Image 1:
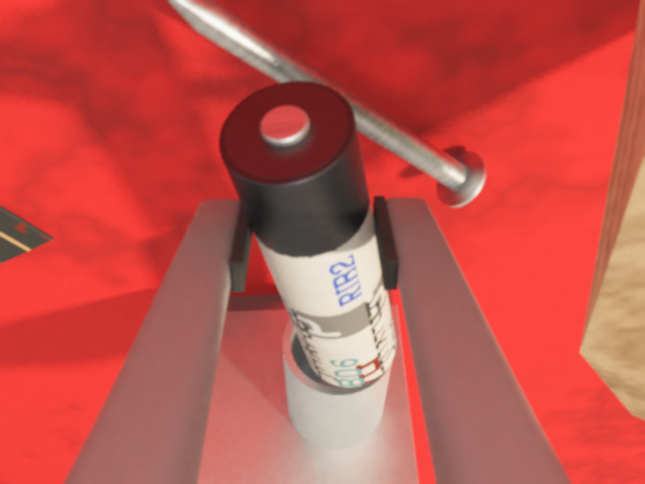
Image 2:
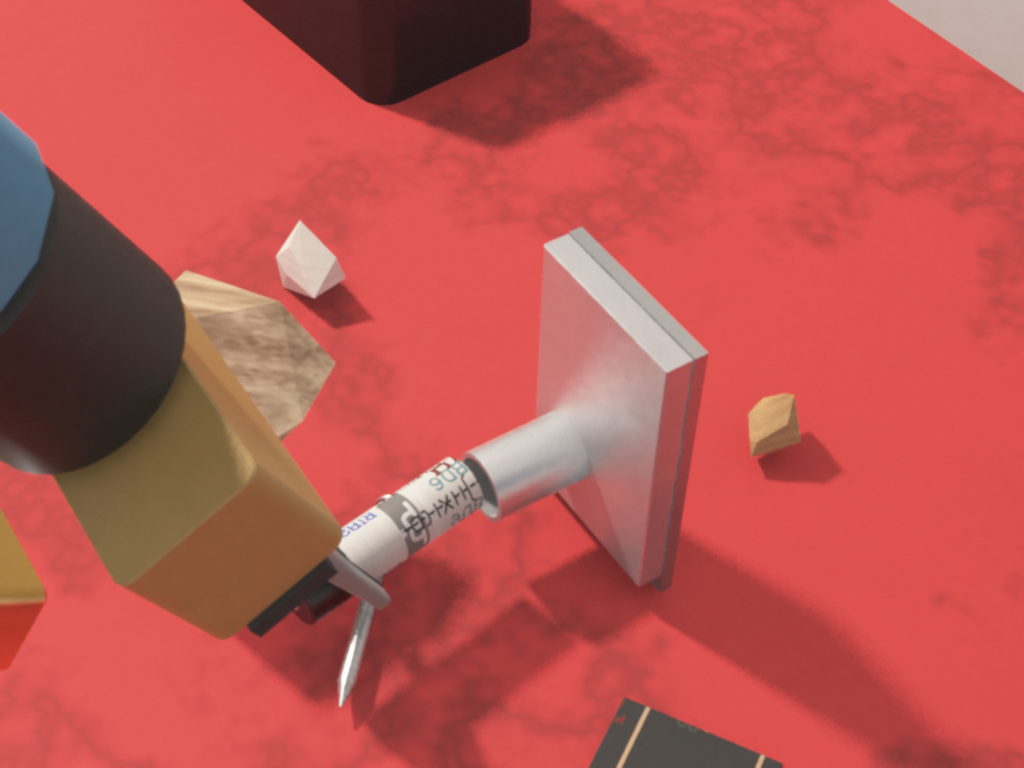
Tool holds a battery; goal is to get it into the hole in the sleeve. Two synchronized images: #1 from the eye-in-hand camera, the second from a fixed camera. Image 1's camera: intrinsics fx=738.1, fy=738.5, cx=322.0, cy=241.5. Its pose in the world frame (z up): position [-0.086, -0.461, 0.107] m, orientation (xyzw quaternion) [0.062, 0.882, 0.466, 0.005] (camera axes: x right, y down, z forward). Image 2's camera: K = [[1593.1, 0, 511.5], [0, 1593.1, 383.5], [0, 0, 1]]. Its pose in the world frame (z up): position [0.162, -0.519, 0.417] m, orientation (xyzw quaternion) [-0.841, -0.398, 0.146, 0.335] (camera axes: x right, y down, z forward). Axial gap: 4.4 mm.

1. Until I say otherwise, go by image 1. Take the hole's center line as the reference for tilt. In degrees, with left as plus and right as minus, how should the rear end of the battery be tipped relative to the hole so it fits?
-9.5°
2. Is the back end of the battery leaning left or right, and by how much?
Left, 9.5°
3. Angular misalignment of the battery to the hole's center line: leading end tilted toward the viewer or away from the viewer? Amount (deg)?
Away, 1.4 deg
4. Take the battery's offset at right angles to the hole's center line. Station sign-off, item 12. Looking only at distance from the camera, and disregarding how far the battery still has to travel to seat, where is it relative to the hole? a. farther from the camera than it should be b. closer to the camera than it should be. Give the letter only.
b
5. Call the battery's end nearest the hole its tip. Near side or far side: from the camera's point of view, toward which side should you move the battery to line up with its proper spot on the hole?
Far side
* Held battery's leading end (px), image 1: [351, 345]
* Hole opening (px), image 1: [338, 342]
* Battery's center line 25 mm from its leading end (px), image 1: [332, 283]
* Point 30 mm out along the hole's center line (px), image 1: [342, 265]
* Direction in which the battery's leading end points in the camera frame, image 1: [0.16, 0.55, 0.82]
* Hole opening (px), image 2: [480, 487]
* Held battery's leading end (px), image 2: [464, 482]
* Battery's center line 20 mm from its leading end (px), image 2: [414, 516]
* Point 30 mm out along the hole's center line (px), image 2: [395, 528]
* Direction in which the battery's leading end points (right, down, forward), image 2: [0.74, -0.48, 0.48]
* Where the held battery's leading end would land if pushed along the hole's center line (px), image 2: [476, 476]
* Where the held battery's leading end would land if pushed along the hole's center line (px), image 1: [350, 355]
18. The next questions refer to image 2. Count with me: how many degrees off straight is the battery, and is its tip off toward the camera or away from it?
5.7 degrees, away from the camera.
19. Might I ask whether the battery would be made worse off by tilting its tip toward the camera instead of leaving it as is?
No
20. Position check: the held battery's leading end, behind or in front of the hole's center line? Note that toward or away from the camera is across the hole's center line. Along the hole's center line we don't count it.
In front
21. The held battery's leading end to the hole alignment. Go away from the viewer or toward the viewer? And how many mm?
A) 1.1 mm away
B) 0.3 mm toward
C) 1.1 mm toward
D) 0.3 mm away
A
